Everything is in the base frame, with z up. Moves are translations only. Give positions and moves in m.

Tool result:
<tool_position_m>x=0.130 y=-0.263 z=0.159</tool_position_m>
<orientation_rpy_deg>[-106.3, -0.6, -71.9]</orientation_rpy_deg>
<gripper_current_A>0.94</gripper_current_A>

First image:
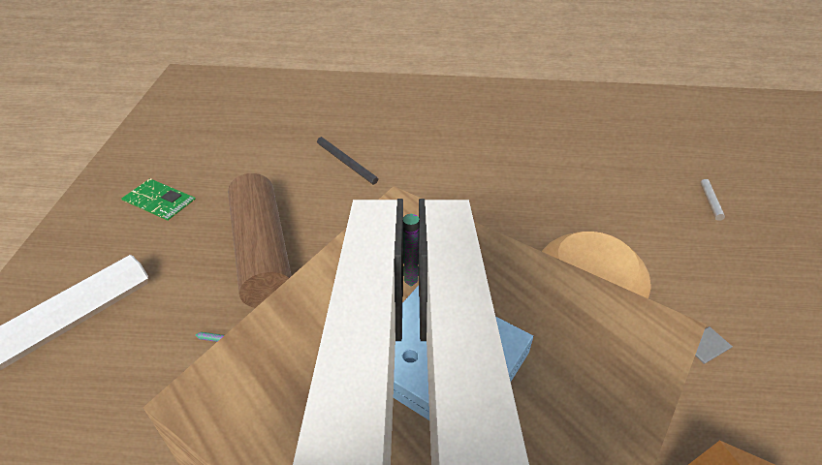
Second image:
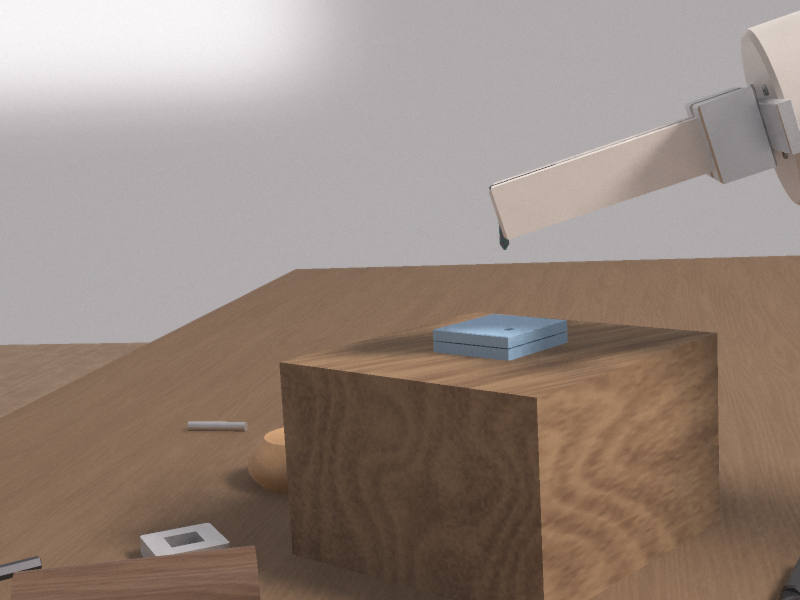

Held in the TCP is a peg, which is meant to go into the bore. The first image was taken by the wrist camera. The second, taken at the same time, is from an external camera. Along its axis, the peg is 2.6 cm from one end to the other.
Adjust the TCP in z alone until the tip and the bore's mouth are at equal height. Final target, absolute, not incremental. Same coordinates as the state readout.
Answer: x=0.130 y=-0.263 z=0.122
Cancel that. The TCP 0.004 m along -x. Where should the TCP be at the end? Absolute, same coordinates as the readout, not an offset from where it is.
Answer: x=0.126 y=-0.263 z=0.159
